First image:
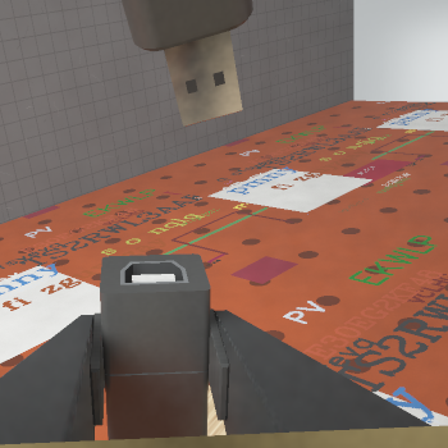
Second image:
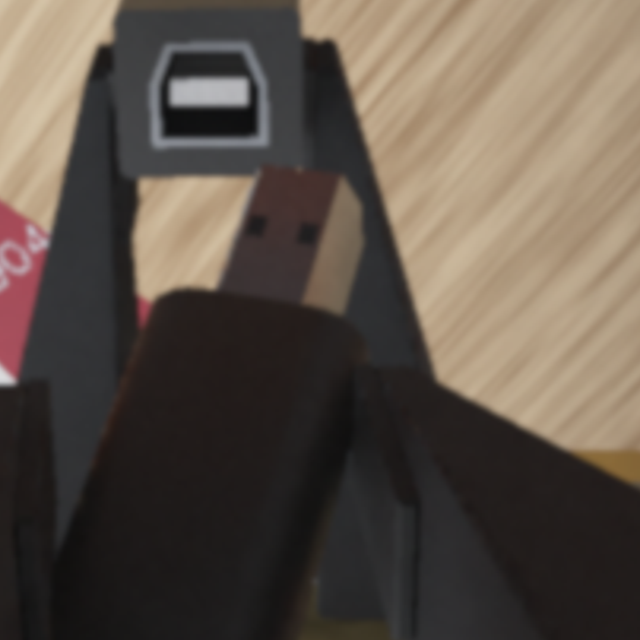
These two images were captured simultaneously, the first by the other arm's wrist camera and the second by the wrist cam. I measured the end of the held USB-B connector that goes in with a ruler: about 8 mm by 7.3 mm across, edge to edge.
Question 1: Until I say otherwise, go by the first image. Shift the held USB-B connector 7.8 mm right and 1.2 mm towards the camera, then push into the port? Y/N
No. That move goes the wrong way. Swing the held USB-B connector's tail end 12° right and 28° away from the camera, pivoting on its leading end. Move the held USB-B connector 7.8 mm left and 1.2 mm towards the camera. Then slide it straight in.
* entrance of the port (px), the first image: [153, 272]
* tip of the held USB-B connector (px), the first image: [208, 103]
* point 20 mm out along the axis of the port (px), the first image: [150, 136]
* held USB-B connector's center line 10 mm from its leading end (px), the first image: [194, 36]
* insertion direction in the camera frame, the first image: [0.01, 0.91, 0.42]
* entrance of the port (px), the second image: [208, 95]
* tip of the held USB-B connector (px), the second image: [305, 201]
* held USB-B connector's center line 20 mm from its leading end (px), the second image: [229, 439]
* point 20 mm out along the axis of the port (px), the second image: [196, 187]
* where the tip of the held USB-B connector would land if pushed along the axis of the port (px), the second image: [302, 87]
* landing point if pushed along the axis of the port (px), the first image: [205, 269]
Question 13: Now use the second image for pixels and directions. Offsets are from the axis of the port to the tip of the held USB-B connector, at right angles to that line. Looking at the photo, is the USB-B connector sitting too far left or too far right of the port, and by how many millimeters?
Too far right, 7.9 mm
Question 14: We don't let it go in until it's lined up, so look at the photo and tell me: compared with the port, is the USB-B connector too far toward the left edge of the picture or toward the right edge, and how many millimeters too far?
Toward the right edge, 7.9 mm
